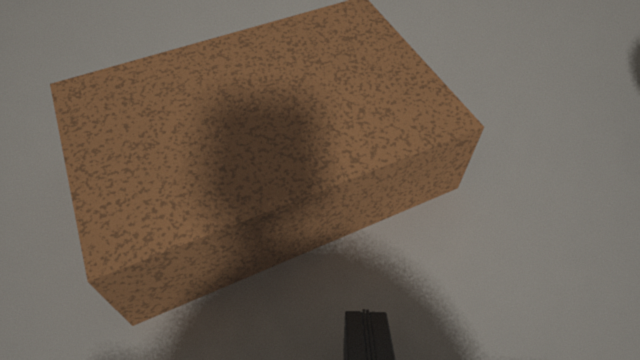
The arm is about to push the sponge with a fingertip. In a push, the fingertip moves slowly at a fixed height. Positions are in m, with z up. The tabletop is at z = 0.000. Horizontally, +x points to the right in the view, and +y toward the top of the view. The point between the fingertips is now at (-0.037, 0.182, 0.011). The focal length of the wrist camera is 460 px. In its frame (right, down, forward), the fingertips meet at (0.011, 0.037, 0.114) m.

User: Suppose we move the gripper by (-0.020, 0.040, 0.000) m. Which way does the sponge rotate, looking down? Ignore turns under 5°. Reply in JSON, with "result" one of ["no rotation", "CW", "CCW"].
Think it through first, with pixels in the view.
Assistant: The push goes from (364, 329) to (288, 194).
In the view, it goes mostly up.
The center of mass is at (264, 138). Projected to the push's height, it's at (265, 146).
The push's line passes through the center of mass.
Pushing up, through the center of mass, slides it with almost no turn.
Answer: {"result": "no rotation"}
